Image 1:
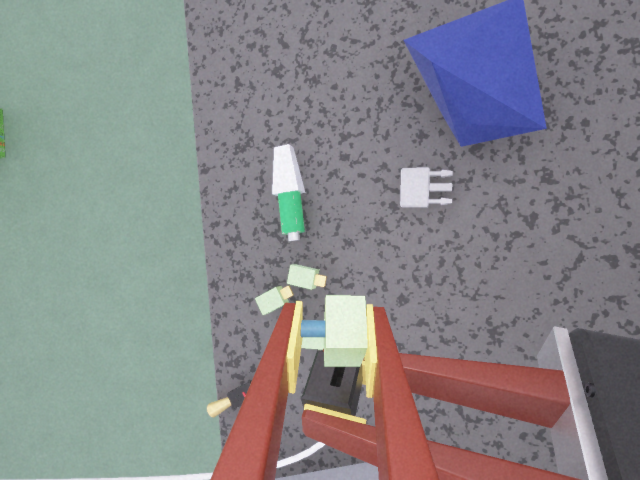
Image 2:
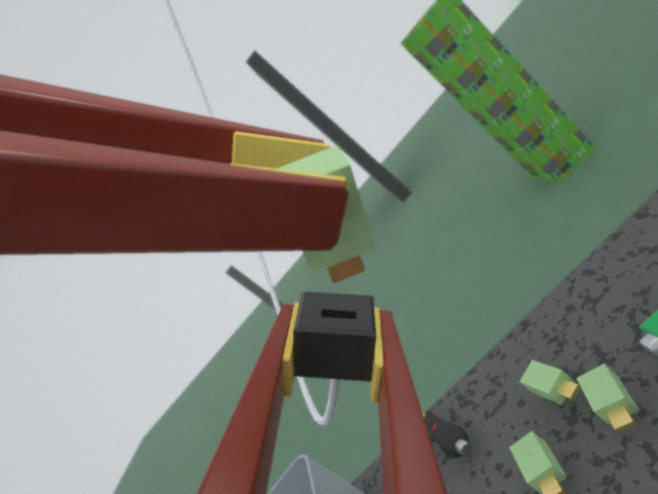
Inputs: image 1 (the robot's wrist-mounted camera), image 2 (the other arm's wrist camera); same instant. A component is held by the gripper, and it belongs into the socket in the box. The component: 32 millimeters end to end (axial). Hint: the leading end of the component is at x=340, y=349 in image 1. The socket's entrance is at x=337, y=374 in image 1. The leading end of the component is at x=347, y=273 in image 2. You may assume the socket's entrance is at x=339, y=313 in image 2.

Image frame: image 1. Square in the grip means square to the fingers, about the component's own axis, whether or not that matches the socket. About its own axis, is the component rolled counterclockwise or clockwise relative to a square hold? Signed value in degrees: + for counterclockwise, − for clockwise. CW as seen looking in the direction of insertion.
3
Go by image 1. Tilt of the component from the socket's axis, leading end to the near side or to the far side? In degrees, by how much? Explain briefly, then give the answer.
If it were straight, the component would be seen about 37° from end-on
It's seen about 16° from end-on
Its tail end leans 37 - 16 = 21° to the near side, so its leading end points to the far side
Final answer: Far side, 21 deg
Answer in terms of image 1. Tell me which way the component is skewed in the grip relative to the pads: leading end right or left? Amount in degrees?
Left, 2 deg
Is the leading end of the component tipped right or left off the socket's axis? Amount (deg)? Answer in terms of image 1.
Left, 5 deg
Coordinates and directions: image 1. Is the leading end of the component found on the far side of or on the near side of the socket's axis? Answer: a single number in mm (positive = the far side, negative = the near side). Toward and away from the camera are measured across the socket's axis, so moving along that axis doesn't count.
1.2
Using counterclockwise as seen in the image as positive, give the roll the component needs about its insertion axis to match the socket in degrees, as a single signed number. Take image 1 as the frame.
-15
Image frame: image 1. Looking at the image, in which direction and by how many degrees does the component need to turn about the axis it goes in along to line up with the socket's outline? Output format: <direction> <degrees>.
clockwise 15
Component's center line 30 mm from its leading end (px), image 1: x=345, y=322
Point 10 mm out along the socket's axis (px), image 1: x=336, y=359
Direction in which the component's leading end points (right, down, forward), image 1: [-0.01, 0.52, 0.85]
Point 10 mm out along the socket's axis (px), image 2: x=340, y=283
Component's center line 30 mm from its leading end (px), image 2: x=310, y=174
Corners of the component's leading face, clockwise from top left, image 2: x=331, y=276, x=361, y=264, x=365, y=271, x=333, y=283
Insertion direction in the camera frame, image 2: [-0.04, 0.90, 0.44]
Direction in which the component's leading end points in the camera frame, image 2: [0.30, 0.76, 0.57]
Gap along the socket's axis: 13.7 mm
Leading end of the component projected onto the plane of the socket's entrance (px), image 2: x=345, y=316
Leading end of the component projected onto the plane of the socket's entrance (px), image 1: x=342, y=371
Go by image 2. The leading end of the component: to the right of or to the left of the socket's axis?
Right
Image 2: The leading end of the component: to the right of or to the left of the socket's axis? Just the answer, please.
Right
